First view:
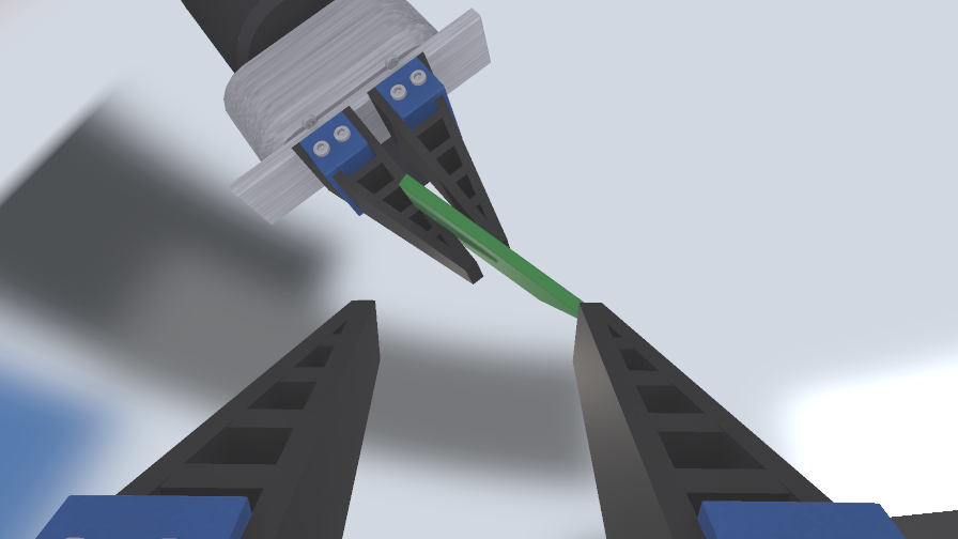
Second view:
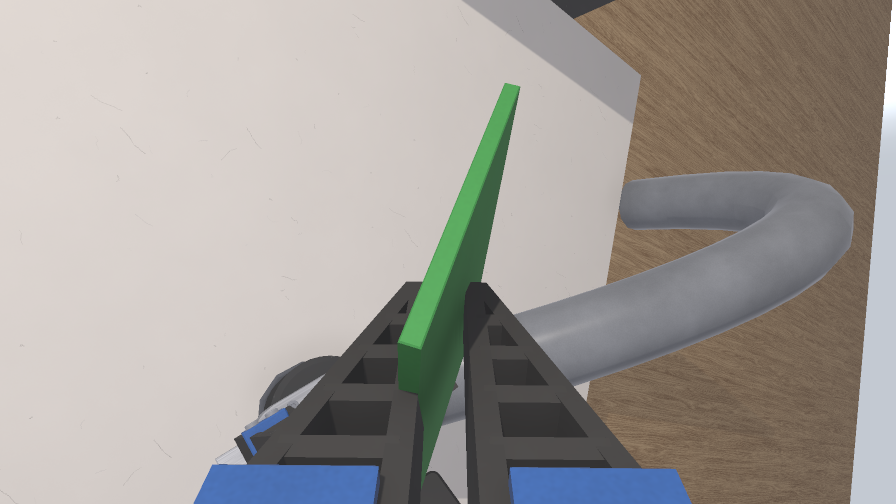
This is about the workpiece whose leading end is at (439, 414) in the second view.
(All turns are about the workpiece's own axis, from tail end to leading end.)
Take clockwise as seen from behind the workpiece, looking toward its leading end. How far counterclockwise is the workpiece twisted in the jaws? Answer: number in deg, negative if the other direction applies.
-17
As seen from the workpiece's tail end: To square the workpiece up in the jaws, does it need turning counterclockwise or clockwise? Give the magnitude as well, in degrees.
17 degrees counterclockwise
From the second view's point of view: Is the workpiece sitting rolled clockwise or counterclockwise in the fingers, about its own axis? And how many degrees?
17 degrees clockwise
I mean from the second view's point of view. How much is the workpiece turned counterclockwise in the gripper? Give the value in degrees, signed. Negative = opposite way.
-17
